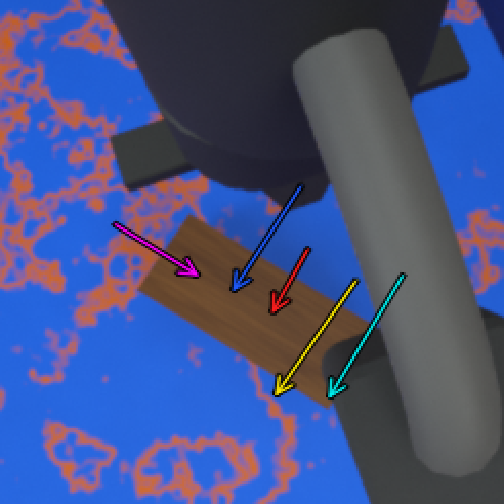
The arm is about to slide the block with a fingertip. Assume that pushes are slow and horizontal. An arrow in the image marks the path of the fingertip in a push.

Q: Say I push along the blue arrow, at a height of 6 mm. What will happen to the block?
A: It slides, and turns counterclockwise by about 25° (seen from above).
